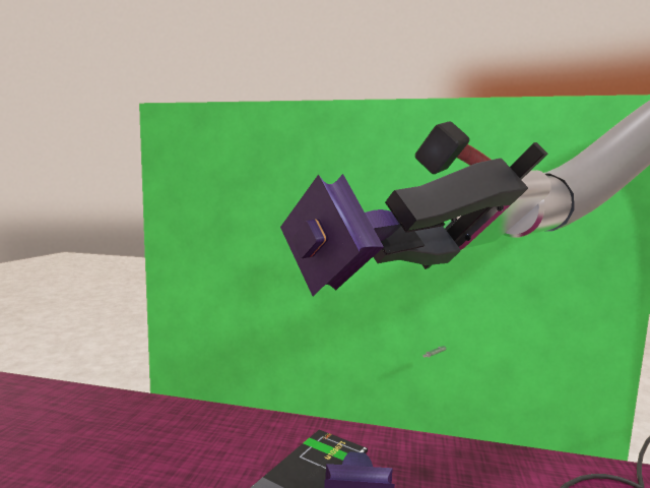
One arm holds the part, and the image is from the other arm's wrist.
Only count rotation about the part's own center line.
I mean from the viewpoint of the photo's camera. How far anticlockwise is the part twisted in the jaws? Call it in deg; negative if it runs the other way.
-6.0
